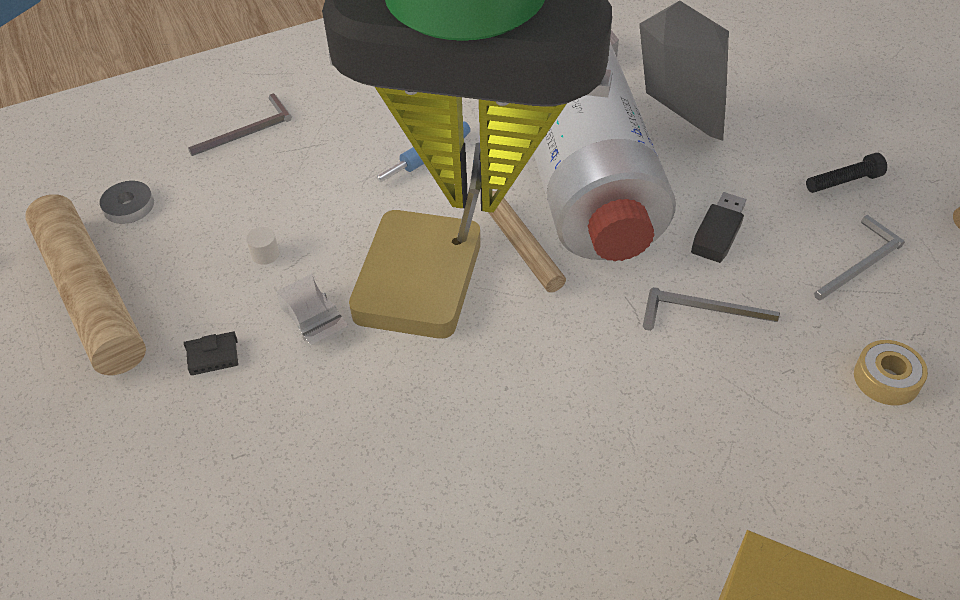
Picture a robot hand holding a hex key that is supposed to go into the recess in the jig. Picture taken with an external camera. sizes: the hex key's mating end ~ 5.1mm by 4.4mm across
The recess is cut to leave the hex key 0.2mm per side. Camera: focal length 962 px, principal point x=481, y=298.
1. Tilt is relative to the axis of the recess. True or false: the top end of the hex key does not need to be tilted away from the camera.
False

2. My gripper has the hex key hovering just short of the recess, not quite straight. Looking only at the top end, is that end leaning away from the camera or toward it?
Toward the camera.

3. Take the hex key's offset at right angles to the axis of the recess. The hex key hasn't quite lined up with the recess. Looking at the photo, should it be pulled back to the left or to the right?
It should be pulled back to the left.

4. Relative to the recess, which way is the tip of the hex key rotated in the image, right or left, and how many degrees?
Left, 6.9 degrees

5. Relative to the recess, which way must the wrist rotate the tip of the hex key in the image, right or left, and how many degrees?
Right, 6.9 degrees
